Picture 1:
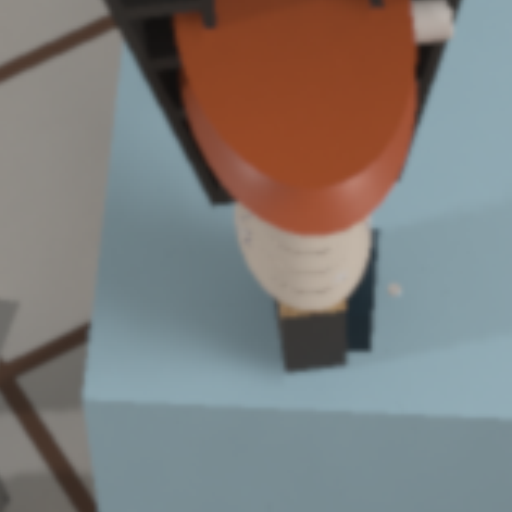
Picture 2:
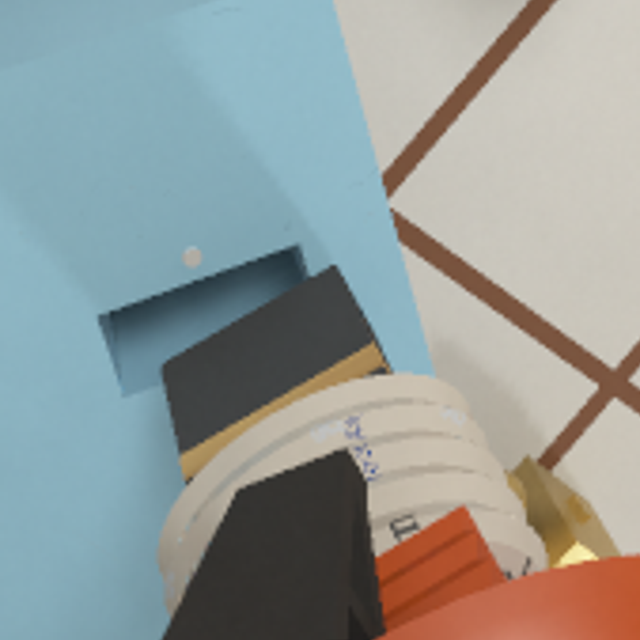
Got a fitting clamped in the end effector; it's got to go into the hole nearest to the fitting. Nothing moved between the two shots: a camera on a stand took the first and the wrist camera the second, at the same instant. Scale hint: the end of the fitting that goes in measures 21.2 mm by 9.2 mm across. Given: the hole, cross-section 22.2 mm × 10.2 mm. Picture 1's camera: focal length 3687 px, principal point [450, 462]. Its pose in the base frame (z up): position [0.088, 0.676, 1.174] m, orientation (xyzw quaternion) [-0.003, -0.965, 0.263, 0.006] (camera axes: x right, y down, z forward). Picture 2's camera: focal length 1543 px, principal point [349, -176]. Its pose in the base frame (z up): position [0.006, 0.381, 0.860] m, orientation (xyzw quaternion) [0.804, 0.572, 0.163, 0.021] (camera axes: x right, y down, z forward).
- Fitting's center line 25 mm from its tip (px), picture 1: [302, 217]
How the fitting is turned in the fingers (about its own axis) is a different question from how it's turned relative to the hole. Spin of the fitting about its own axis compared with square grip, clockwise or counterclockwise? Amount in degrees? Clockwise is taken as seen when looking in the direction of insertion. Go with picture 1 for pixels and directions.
0.5 degrees clockwise
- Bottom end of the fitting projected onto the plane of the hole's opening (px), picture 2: [266, 343]
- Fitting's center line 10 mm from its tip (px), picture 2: [285, 397]
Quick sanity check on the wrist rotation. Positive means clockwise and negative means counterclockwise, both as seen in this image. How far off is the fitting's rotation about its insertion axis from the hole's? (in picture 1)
-11.5°
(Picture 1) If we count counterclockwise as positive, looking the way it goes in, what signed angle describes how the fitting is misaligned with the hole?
11.5°
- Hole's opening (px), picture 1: [341, 288]
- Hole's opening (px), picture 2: [212, 320]
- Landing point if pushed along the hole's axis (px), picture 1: [306, 313]
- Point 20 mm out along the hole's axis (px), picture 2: [245, 432]
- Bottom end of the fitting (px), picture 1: [306, 312]
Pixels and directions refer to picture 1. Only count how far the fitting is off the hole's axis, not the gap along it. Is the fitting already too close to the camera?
Yes
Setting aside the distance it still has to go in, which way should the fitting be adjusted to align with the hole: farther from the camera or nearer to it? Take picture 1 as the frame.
Farther
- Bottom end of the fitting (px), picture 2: [266, 344]
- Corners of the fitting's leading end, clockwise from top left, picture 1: [268, 260], [326, 253], [345, 366], [286, 373]
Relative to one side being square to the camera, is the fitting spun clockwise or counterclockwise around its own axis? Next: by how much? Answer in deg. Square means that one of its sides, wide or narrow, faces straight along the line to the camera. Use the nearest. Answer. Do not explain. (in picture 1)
5.7 degrees counterclockwise
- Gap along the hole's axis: 0.2 mm
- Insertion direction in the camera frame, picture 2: [-0.24, -0.22, 0.95]
